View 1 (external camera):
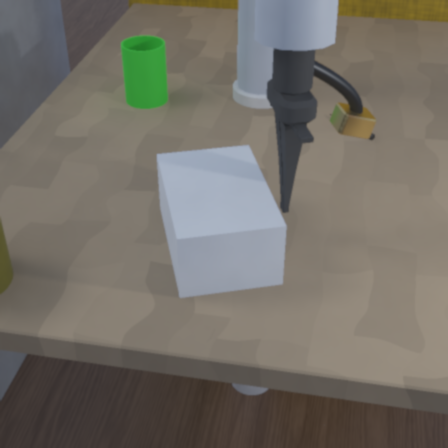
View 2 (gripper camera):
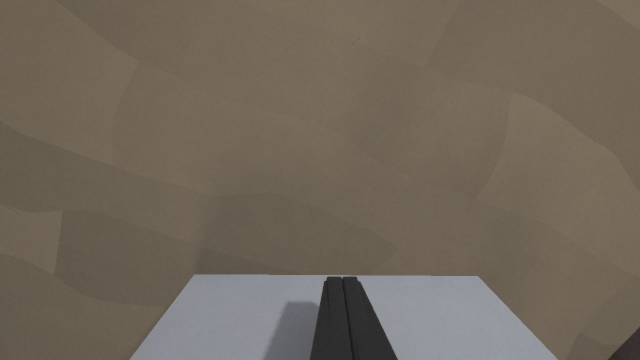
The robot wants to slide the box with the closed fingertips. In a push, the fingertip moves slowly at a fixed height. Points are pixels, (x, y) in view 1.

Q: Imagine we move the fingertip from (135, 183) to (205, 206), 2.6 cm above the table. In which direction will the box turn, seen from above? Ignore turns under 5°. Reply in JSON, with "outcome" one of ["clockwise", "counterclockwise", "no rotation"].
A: {"outcome": "clockwise"}
